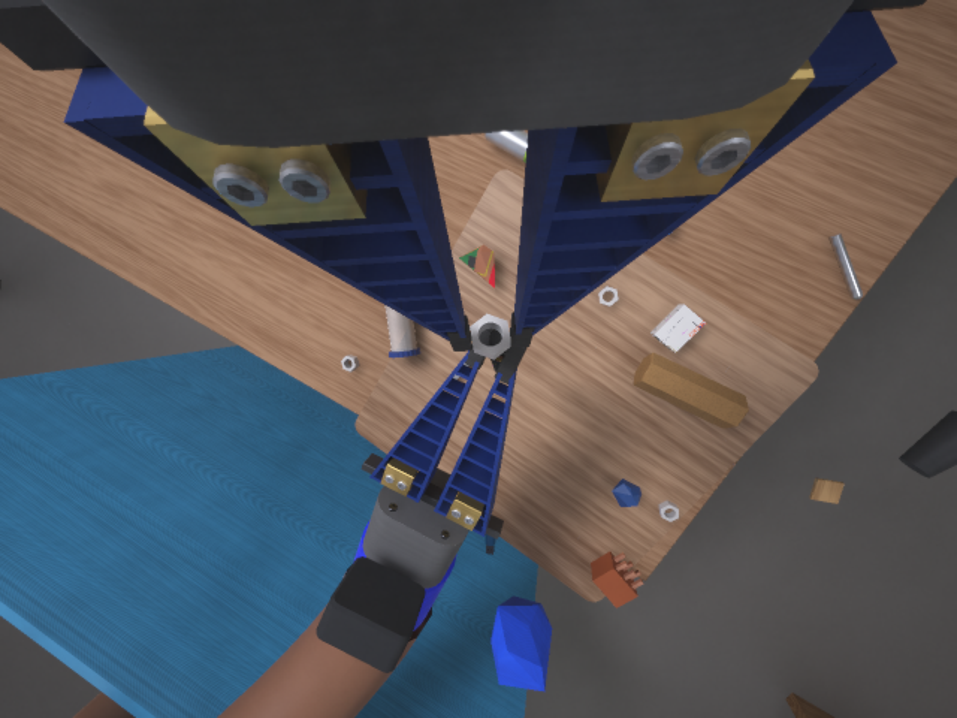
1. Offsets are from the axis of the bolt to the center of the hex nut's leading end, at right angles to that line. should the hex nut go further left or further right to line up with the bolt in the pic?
further right

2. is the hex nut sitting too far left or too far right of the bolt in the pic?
too far left
